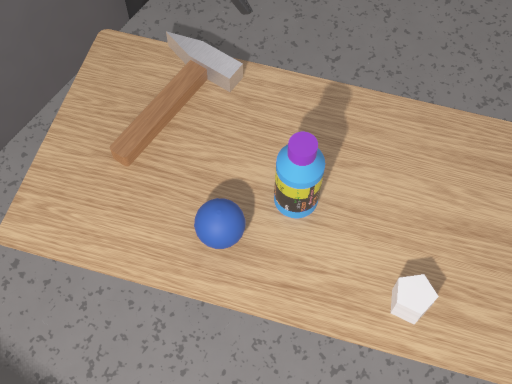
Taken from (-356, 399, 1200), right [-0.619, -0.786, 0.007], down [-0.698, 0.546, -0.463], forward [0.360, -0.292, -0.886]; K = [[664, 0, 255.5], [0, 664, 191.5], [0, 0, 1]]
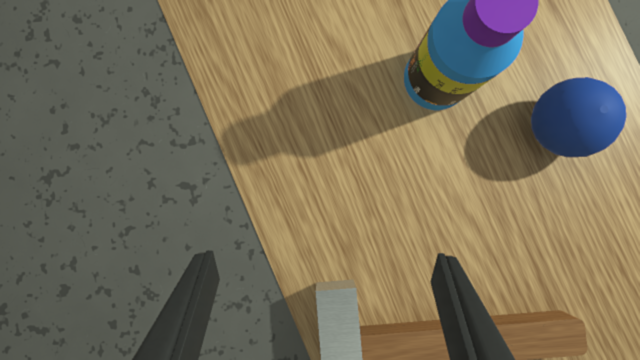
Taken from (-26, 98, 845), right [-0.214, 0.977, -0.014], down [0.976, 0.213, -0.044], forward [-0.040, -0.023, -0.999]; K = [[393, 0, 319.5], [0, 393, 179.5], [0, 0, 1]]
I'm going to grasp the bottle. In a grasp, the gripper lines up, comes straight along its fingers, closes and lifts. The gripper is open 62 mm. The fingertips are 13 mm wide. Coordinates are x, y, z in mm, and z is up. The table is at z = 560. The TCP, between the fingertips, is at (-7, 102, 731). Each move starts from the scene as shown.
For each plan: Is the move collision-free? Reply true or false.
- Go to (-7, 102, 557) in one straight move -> false
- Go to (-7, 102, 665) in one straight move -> true
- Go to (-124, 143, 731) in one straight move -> true
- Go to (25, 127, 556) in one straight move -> false
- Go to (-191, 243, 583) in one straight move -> false
